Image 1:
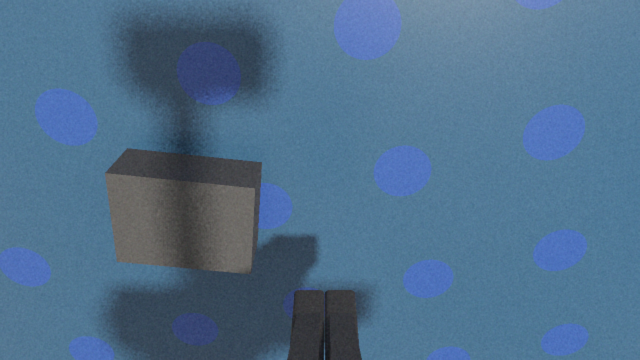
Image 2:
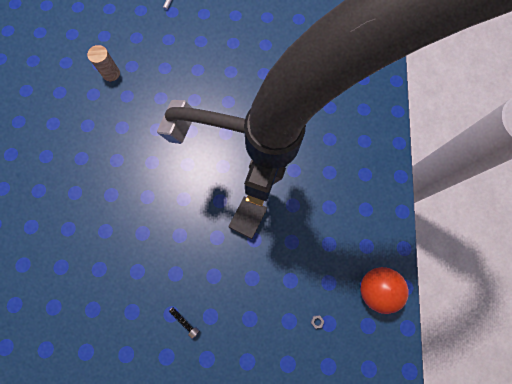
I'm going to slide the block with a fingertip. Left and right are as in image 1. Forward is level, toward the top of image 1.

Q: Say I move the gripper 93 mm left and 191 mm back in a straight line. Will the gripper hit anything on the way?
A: Yes
